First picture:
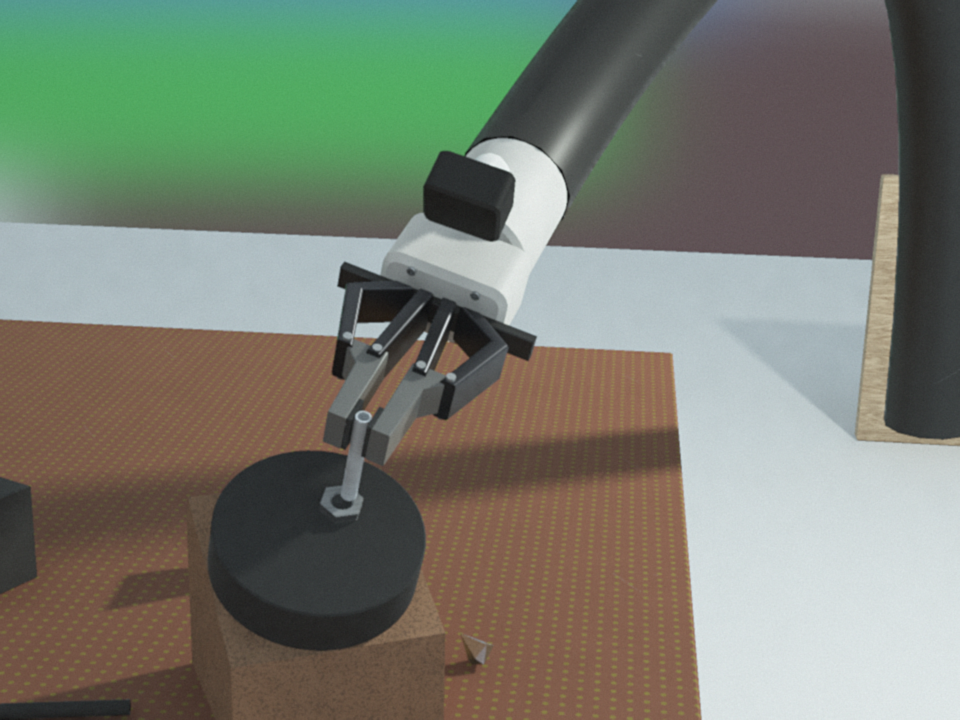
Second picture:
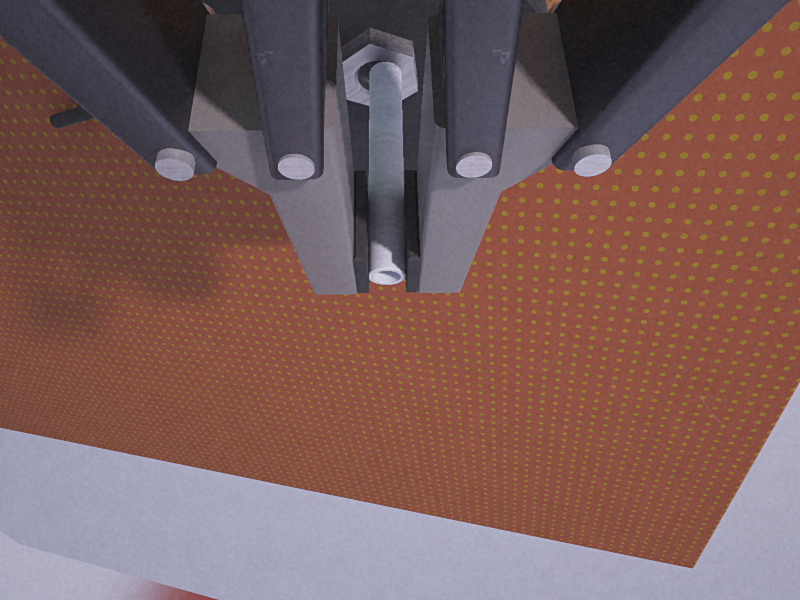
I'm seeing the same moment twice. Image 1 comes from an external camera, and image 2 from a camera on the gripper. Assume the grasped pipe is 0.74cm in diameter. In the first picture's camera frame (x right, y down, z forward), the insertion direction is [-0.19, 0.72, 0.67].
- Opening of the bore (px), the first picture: [341, 500]
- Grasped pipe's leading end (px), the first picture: [348, 494]
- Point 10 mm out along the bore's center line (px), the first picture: [344, 486]
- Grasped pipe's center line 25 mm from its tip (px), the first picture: [355, 458]
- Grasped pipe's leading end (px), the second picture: [385, 74]
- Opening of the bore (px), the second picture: [377, 79]
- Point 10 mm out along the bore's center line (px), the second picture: [378, 111]
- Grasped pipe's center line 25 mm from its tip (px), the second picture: [386, 162]
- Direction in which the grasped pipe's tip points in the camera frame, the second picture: [-0.02, -0.92, 0.40]
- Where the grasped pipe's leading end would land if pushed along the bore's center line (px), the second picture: [385, 68]
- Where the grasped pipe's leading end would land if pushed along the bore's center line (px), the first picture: [348, 497]
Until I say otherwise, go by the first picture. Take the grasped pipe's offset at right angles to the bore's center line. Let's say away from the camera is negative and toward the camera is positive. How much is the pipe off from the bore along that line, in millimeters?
-2.7 mm
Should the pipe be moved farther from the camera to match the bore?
No
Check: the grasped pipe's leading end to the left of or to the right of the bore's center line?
Right
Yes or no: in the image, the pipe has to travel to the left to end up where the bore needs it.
Yes
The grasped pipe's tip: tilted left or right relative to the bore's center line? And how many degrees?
0°
